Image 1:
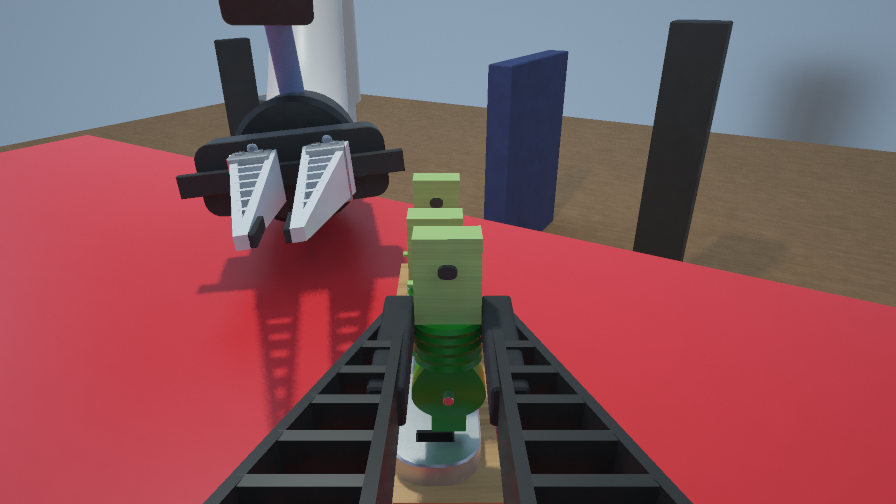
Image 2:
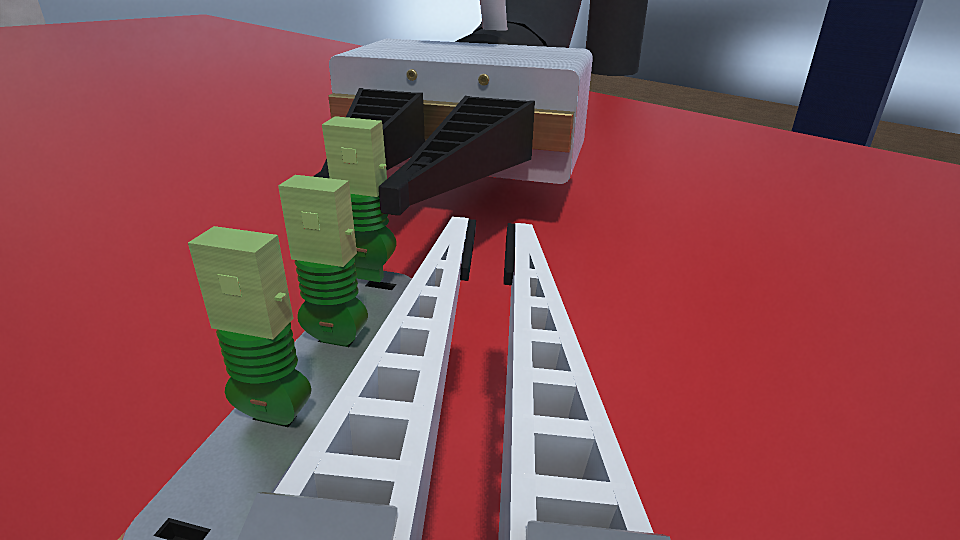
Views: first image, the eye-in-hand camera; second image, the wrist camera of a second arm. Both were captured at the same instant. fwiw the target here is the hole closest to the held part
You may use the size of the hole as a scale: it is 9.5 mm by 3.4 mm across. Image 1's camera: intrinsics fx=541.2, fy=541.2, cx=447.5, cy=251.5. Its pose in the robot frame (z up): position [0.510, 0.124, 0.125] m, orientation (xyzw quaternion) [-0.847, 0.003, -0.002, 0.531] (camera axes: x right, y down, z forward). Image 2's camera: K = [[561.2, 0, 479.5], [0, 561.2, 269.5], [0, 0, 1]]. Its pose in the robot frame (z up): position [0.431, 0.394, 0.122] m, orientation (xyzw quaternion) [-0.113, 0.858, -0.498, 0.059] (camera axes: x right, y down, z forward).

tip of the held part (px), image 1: (448,427)
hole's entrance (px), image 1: (435,435)
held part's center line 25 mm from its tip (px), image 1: (448,349)
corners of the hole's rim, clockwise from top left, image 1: (418,431), (452,431), (452,440), (417,440)
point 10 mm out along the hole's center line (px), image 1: (434,407)
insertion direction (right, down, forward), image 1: [0.00, 0.90, 0.44]
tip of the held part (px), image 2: (370,278)
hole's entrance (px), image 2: (380,285)
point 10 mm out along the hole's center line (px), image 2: (378,260)
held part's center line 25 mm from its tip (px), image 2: (363,216)
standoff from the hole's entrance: 2.5 mm
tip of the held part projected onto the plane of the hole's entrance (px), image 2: (370,284)
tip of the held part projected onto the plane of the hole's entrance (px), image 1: (448,434)

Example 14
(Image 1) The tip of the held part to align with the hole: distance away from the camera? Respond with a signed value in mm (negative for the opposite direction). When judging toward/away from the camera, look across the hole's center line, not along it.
-0.3

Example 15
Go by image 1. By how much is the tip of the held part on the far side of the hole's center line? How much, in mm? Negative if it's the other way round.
+0.3

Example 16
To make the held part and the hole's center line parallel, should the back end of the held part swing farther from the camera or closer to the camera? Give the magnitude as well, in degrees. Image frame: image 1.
2.6° closer

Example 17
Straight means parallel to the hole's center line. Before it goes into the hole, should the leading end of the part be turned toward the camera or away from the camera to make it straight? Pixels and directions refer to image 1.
away

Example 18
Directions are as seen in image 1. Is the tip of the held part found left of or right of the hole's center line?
right

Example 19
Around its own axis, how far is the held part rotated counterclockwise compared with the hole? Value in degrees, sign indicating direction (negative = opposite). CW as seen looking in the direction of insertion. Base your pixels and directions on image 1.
-0.5

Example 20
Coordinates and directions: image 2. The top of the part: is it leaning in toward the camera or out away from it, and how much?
In toward the camera, 2.5 degrees
